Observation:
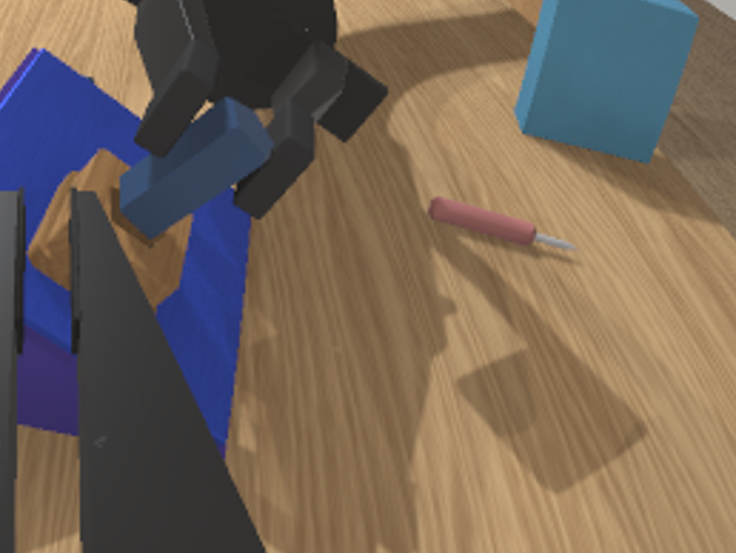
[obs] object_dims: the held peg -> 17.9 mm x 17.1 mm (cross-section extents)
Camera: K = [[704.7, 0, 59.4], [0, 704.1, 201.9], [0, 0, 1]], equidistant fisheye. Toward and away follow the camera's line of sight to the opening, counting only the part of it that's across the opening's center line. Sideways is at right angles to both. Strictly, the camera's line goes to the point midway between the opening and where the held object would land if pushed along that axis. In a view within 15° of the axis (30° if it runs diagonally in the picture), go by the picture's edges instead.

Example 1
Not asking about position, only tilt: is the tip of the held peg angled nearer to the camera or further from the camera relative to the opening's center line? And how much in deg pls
nearer, 3°
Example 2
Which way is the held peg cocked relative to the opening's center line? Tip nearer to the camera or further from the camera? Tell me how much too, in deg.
nearer, 3°
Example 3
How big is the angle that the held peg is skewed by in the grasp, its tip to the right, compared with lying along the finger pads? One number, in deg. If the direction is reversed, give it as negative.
-15
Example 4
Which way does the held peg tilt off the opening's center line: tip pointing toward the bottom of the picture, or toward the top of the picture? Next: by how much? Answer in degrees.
up, 9°
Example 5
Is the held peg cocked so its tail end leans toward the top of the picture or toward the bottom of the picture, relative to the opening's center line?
down
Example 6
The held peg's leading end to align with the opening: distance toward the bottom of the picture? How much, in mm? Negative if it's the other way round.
1.0
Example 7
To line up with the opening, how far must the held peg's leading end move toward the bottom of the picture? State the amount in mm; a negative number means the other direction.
1.0
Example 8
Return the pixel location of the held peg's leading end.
[138, 209]
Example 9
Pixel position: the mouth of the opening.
[137, 215]
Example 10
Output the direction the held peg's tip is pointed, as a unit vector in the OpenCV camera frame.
[-0.64, 0.50, 0.58]
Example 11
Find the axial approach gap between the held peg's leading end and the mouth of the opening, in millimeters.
1.3 mm
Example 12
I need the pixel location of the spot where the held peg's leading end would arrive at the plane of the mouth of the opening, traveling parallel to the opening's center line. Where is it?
[134, 212]
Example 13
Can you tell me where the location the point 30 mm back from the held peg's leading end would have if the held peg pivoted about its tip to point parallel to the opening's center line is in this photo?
[214, 132]
